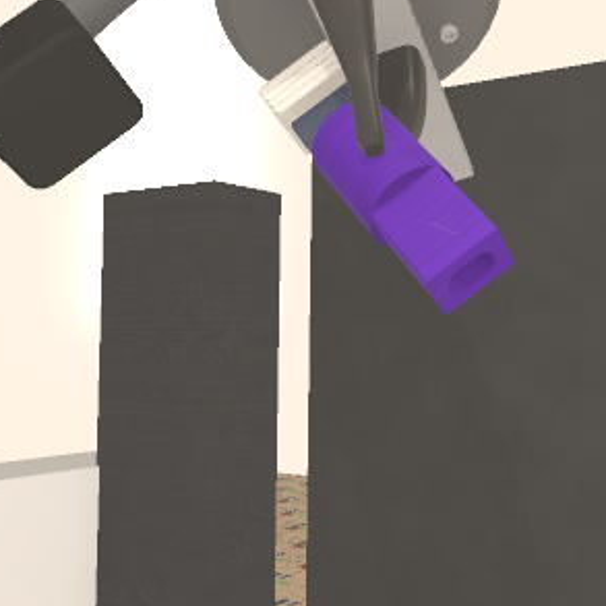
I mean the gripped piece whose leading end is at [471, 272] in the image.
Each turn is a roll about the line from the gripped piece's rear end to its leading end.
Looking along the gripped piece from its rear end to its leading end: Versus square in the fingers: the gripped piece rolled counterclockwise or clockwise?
Clockwise
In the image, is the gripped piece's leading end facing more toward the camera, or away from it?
Toward
